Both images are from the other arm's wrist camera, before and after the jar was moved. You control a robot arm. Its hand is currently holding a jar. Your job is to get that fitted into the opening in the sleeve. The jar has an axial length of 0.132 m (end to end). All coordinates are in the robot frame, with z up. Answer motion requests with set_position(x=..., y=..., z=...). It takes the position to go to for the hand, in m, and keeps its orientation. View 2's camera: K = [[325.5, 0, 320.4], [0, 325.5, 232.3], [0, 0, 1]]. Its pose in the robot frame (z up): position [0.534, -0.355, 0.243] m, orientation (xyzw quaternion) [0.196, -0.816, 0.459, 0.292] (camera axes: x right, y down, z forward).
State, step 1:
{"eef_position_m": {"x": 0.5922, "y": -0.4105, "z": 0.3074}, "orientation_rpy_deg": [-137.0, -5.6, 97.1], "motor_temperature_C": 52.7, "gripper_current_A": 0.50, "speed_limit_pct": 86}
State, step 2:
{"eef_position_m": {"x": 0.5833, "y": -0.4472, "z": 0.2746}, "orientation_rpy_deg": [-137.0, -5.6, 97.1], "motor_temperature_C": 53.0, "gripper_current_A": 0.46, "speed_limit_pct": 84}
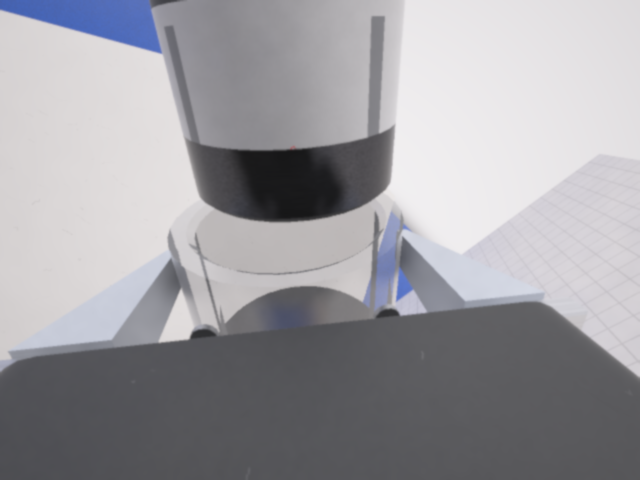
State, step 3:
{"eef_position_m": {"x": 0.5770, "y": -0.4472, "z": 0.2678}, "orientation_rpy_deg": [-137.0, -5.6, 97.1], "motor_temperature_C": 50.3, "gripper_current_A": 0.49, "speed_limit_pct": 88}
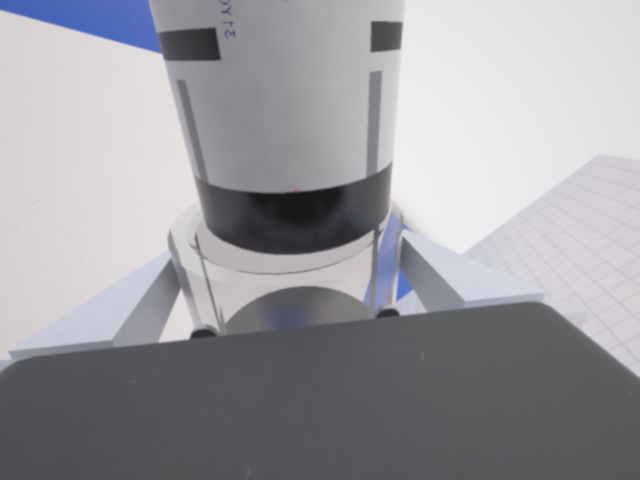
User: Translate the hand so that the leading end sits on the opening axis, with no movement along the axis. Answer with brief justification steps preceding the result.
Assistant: Now at {"x": 0.5770, "y": -0.4472, "z": 0.2678}
Move by {"x": 0.0025, "y": 0.0004, "z": -0.0024}
x: 0.5770 + 0.0025 = 0.5795
y: -0.4472 + 0.0004 = -0.4468
z: 0.2678 - 0.0024 = 0.2654
=> set_position(x=0.5795, y=-0.4468, z=0.2654)
